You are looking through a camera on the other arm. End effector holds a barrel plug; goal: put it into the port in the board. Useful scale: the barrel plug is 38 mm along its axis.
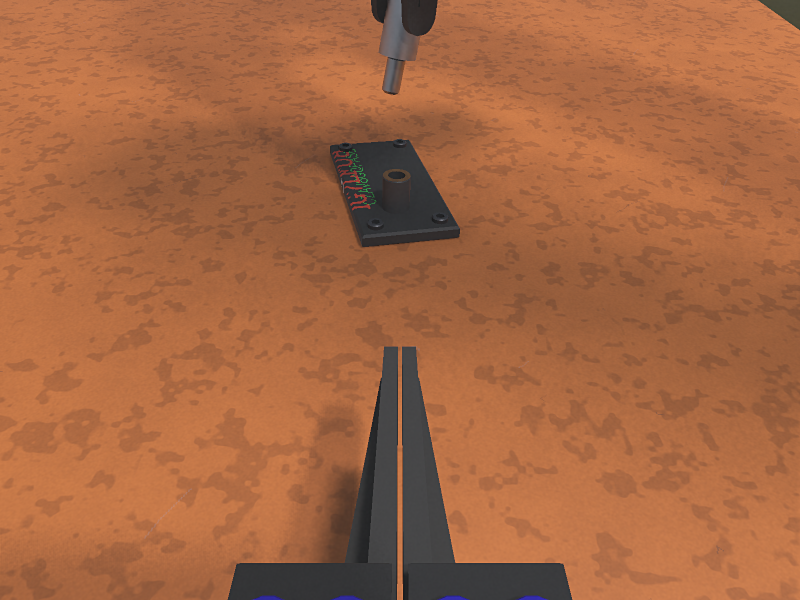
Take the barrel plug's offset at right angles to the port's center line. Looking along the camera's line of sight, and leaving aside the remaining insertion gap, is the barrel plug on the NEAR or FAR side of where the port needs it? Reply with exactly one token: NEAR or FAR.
NEAR
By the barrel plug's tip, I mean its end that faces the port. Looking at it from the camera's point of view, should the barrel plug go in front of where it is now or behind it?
behind
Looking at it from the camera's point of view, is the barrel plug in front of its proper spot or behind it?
front
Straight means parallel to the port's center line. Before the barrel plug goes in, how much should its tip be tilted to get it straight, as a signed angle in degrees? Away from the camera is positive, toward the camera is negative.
+9°
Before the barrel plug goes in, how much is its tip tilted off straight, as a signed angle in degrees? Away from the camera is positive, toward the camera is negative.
-9°
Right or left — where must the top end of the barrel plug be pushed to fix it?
It must be pushed to the left.
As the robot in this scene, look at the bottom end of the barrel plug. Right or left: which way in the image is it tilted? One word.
left
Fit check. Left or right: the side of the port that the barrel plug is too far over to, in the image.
Left
